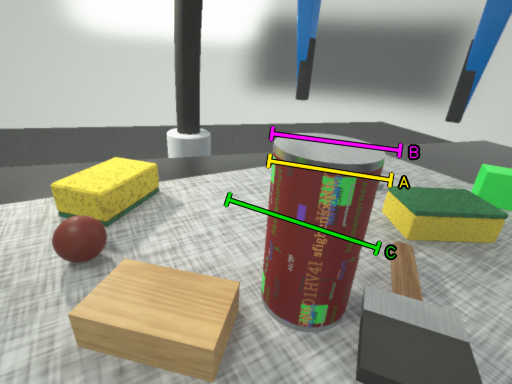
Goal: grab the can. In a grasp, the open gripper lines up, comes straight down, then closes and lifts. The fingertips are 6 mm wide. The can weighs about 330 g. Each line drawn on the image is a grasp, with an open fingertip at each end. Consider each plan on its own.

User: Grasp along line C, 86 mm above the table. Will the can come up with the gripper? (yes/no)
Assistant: no

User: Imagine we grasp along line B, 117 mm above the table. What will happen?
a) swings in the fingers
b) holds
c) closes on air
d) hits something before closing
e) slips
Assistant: e
